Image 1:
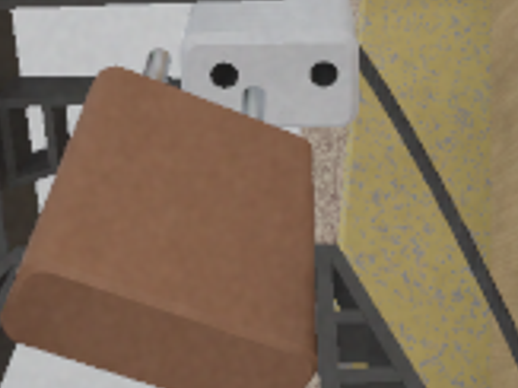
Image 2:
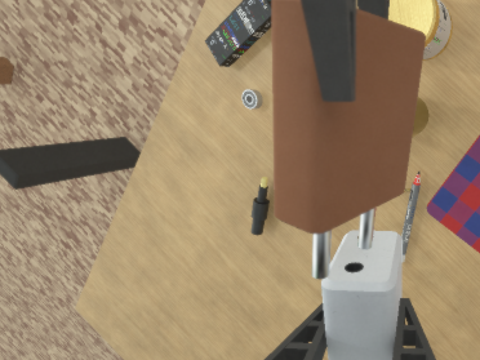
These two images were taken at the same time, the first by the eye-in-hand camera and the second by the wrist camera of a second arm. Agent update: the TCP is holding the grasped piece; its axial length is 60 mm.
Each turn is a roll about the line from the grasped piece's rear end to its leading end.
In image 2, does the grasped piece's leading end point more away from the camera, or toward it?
Away
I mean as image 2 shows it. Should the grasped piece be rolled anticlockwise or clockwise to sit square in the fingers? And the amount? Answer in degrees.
26° anticlockwise
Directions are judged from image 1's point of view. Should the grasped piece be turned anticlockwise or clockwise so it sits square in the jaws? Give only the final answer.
Anticlockwise
